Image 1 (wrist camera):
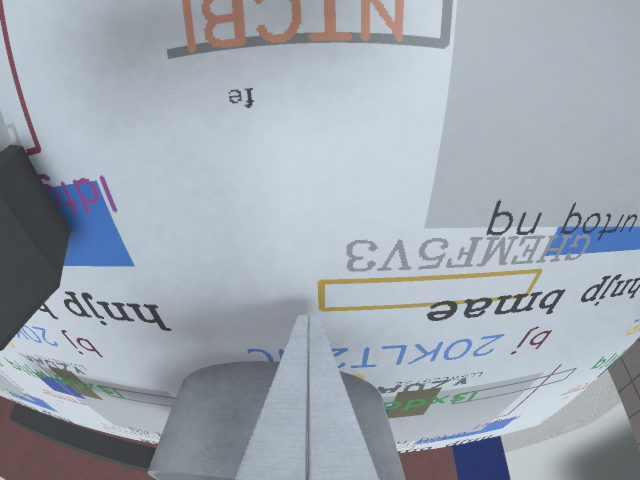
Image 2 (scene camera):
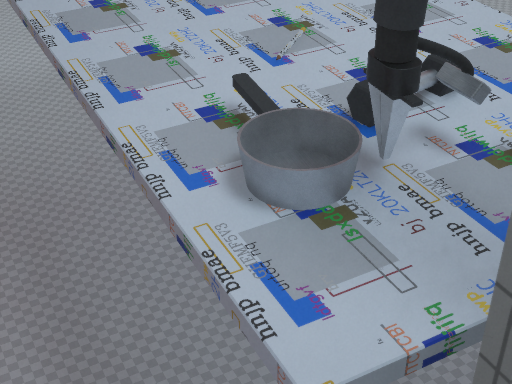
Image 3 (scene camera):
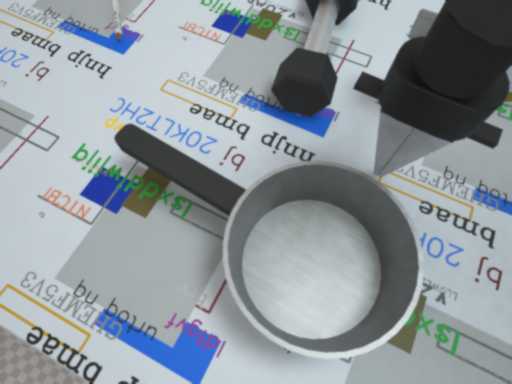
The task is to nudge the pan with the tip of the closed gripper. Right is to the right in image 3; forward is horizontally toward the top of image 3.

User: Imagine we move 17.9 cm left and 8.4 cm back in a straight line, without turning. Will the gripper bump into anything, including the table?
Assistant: Yes
